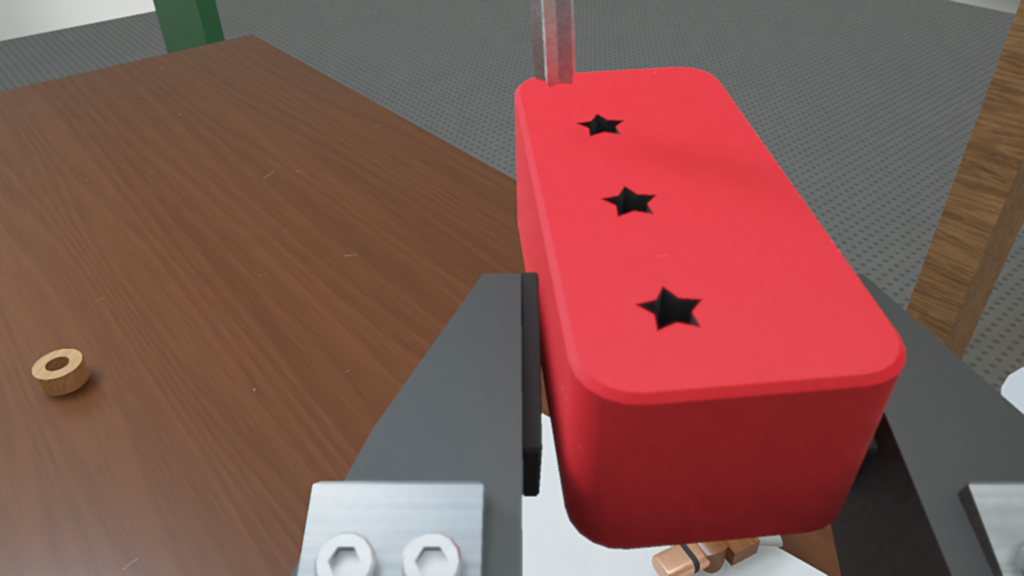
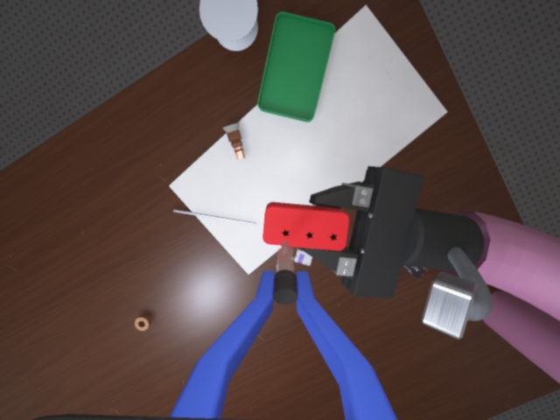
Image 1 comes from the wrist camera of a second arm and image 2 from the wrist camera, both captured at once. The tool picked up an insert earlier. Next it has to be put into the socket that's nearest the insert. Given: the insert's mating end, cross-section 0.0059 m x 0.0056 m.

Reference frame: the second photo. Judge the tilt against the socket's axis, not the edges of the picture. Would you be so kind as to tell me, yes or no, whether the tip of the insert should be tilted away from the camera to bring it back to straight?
Yes

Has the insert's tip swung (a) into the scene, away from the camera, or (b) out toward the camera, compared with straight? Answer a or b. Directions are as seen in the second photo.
b

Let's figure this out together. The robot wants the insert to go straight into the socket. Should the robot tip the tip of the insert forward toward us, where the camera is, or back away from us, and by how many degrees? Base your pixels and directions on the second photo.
Back away from us, 3 degrees.

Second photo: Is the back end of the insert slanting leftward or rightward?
It slants leftward.

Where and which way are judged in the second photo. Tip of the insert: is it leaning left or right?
Right.

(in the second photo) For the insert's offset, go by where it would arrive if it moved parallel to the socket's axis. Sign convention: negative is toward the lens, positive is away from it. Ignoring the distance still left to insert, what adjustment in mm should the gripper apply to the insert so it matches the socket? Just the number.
-6.6

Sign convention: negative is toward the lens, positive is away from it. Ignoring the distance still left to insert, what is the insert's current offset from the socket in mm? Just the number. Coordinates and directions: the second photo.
6.6

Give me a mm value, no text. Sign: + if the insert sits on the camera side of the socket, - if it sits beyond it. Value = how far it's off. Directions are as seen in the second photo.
-6.6

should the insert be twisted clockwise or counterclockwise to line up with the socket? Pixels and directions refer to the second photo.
clockwise

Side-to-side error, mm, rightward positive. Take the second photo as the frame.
-1.2 mm

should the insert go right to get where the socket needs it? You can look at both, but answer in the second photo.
yes
